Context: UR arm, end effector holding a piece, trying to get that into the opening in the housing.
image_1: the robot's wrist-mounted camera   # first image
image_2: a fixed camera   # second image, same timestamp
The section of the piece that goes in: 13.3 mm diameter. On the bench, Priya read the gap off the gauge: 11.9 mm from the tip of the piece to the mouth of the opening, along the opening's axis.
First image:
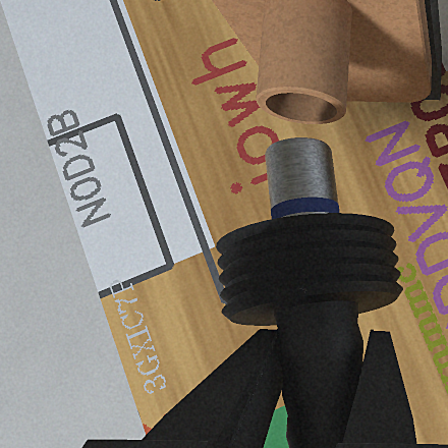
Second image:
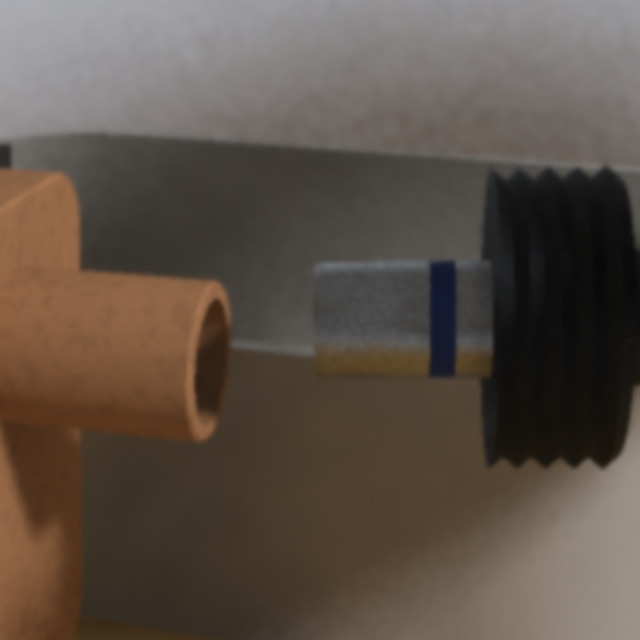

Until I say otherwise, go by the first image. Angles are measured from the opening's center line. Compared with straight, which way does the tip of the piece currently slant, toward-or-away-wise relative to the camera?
Away from the camera
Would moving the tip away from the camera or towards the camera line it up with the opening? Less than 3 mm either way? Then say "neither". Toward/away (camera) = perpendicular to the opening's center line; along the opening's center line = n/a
Away
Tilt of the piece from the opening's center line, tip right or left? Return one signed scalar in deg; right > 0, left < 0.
-10
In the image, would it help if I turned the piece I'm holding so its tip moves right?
Yes
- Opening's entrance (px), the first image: (301, 108)
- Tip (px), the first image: (298, 150)
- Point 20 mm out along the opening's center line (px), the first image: (295, 195)
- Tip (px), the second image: (315, 320)
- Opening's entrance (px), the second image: (211, 362)
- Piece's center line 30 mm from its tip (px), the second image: (584, 318)
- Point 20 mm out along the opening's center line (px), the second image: (381, 377)
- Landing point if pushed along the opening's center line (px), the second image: (215, 312)
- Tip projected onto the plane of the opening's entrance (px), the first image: (302, 97)
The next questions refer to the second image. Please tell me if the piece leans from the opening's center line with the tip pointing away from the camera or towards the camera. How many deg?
Towards, 10 deg
